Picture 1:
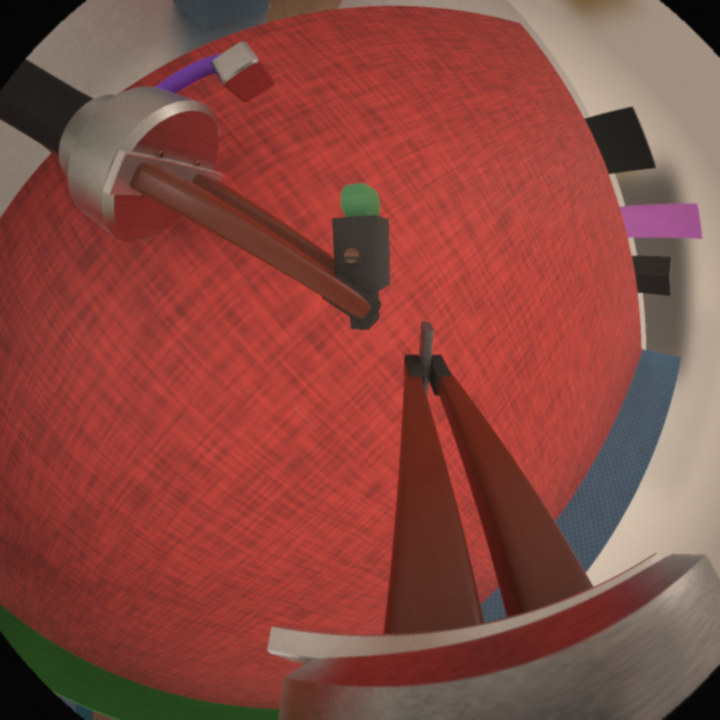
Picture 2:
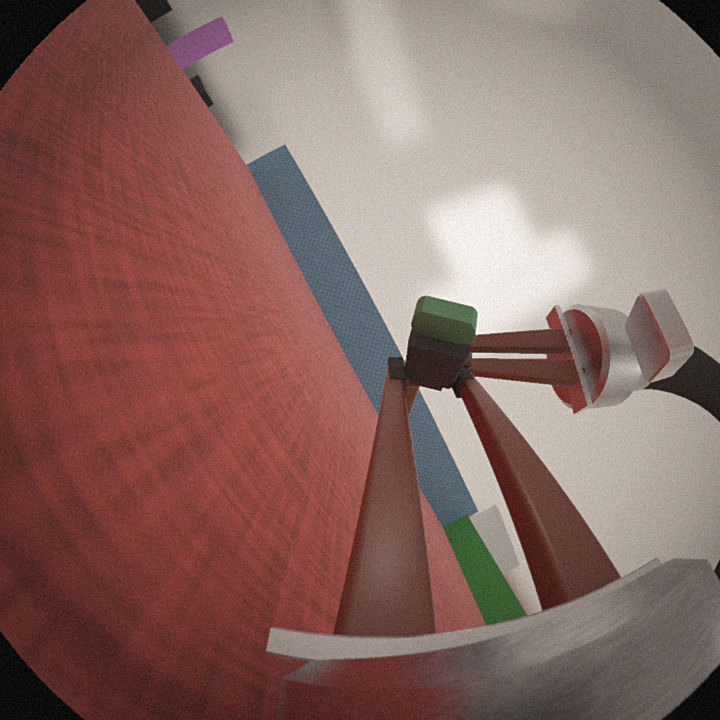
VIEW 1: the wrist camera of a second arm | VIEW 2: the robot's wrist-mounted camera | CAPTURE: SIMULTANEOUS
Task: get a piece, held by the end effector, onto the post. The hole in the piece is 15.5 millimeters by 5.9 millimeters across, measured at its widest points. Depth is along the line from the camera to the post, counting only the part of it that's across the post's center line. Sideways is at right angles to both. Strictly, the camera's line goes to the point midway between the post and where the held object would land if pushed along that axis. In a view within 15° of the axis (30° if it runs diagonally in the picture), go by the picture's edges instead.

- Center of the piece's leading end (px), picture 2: x=426, y=380

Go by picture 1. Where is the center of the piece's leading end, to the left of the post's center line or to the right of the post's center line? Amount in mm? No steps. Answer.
Left, 29.5 mm
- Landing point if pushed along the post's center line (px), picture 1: x=365, y=325
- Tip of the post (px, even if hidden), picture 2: x=422, y=335

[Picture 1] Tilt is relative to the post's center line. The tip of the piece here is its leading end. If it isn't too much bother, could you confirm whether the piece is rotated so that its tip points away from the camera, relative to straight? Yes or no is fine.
No
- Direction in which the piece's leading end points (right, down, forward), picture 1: [0.03, 0.92, 0.40]
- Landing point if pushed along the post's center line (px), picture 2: x=426, y=380

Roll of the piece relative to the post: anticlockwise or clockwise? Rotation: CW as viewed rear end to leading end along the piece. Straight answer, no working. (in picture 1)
Clockwise

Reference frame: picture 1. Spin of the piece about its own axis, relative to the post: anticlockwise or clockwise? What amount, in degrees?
Clockwise, 16.0°
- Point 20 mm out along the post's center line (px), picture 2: x=428, y=315
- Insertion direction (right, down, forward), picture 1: [0.00, 0.90, 0.44]
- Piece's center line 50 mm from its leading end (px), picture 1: x=362, y=217

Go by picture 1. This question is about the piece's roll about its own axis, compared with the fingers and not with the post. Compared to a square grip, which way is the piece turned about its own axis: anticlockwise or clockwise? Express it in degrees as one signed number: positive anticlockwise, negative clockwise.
-16.0

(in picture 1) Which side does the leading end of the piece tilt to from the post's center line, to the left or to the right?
Right
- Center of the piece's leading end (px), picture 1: x=365, y=324
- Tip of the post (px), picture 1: x=427, y=325
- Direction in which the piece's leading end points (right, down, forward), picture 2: [0.04, 0.46, 0.89]
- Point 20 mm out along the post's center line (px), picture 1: x=429, y=285

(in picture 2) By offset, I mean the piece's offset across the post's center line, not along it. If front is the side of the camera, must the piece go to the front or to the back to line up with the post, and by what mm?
To the back, 28.0 mm.

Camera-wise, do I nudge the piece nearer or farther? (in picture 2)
farther
